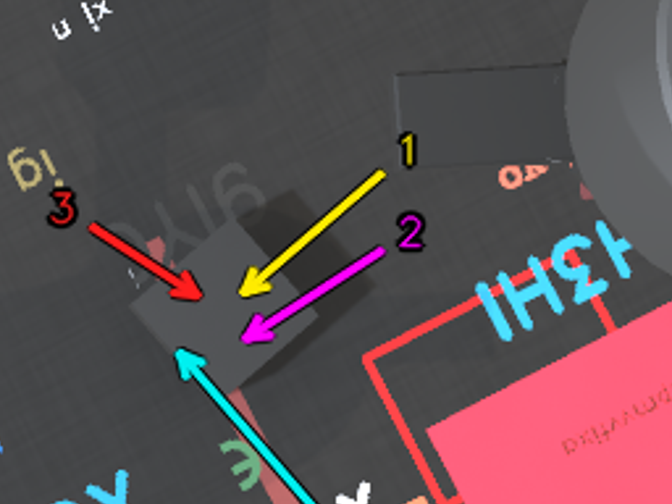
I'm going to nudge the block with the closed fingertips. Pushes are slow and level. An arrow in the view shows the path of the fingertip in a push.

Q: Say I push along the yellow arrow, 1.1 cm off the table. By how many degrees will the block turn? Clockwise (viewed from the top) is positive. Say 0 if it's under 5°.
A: 0
